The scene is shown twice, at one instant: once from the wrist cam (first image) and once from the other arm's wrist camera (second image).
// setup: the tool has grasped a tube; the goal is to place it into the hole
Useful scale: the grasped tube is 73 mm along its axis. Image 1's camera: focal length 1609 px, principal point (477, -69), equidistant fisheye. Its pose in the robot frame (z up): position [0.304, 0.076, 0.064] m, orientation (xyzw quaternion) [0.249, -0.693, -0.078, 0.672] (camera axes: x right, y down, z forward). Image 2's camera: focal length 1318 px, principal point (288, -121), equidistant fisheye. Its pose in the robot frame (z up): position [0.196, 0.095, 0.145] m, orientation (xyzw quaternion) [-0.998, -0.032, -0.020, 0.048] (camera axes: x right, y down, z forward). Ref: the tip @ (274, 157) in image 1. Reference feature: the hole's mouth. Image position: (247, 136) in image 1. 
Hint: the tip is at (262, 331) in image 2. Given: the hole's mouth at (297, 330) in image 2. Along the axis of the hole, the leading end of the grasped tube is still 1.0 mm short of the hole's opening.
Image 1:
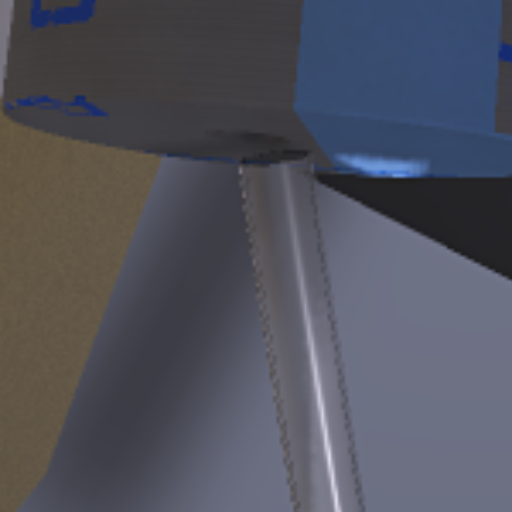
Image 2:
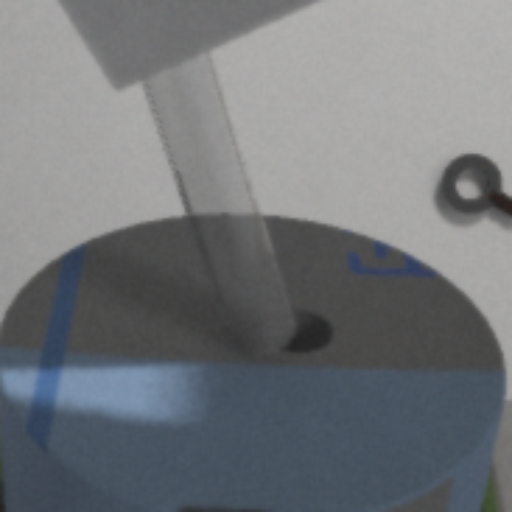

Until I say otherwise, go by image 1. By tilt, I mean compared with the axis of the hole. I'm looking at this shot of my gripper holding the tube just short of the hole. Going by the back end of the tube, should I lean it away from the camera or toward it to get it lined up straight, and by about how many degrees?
Toward the camera, 14.8°

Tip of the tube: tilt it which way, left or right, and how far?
13.0° to the right

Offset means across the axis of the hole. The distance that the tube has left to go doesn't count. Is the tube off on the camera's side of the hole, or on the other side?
the other side

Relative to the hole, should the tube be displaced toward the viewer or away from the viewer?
Toward the viewer

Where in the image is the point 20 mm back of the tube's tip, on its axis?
(318, 446)

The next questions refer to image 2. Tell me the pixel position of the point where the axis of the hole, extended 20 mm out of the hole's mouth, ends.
(320, 95)

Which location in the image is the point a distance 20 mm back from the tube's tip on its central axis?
(196, 128)

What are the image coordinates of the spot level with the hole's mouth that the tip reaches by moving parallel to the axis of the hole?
(261, 341)

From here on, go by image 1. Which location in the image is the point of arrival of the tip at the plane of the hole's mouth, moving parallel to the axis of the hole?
(276, 143)

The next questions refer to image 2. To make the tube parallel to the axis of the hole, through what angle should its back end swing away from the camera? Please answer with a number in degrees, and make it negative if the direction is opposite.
12.7

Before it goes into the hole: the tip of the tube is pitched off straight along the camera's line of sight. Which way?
Away from the lens
